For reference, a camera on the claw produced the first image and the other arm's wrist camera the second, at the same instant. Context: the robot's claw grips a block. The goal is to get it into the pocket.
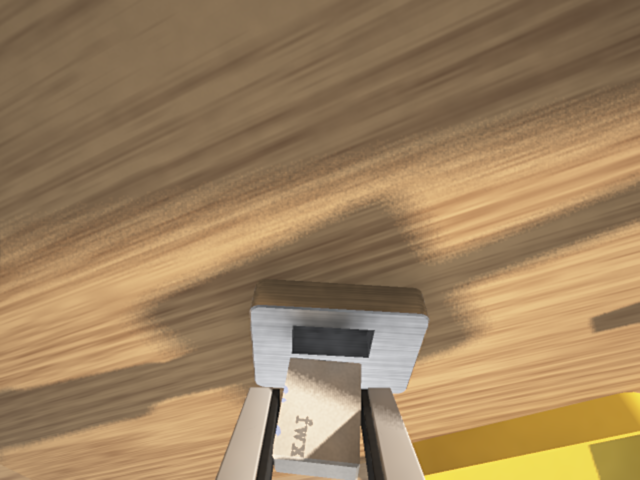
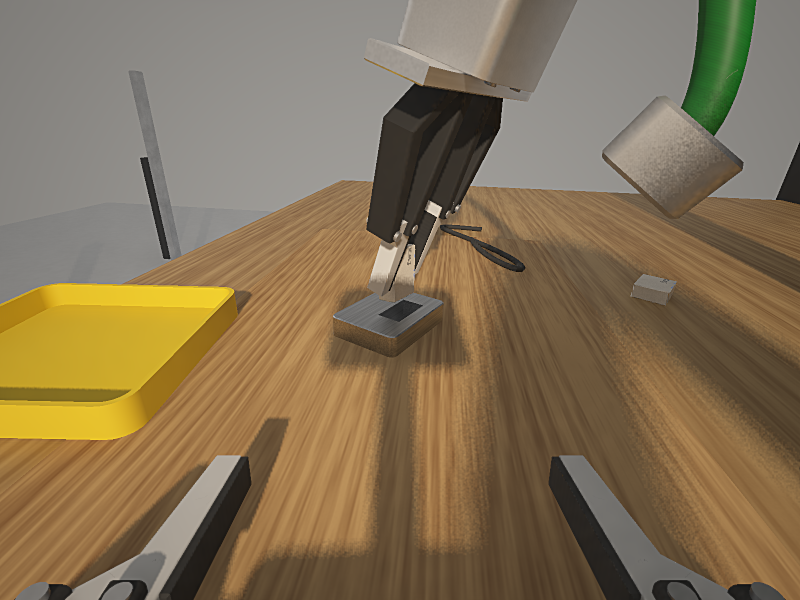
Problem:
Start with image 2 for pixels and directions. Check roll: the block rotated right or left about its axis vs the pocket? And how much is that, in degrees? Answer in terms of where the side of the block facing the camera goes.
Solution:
3.5° right

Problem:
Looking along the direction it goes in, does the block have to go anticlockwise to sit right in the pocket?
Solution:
No

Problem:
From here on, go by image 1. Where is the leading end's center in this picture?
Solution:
(325, 368)

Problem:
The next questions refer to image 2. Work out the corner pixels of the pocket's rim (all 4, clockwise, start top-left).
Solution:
(377, 314), (403, 299), (423, 305), (399, 321)

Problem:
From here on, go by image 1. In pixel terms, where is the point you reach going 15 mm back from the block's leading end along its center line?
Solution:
(320, 415)

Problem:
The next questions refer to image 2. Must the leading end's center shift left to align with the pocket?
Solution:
No

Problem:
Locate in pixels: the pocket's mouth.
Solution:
(401, 310)

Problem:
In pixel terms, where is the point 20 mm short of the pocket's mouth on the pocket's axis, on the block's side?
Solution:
(402, 277)

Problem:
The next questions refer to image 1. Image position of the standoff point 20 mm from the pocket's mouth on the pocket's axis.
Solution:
(332, 400)

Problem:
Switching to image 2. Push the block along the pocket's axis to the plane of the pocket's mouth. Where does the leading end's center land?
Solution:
(396, 307)

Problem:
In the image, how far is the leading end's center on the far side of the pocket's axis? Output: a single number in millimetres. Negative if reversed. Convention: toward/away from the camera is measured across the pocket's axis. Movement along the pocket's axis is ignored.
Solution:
4

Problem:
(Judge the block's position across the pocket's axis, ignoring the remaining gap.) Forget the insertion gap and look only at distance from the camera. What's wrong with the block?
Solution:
Too far from the camera.

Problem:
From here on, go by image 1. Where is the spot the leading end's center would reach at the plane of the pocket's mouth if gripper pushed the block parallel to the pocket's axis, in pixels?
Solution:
(325, 350)

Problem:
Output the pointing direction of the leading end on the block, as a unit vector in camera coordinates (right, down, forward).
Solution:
[0.10, -0.63, 0.77]

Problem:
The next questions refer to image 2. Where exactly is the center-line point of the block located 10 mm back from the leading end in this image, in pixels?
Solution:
(397, 279)

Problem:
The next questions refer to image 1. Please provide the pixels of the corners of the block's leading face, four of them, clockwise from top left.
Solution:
(292, 357), (359, 363), (357, 378), (294, 372)

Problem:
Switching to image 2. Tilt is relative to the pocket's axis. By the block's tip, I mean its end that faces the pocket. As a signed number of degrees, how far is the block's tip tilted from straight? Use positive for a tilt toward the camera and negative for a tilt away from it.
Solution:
+5.7°

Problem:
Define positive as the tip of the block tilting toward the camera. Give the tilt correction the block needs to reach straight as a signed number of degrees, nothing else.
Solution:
-5.7

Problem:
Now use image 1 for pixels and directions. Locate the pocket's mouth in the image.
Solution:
(331, 342)

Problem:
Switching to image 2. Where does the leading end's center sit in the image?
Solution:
(396, 296)

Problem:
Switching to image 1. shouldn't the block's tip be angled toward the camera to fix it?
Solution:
no
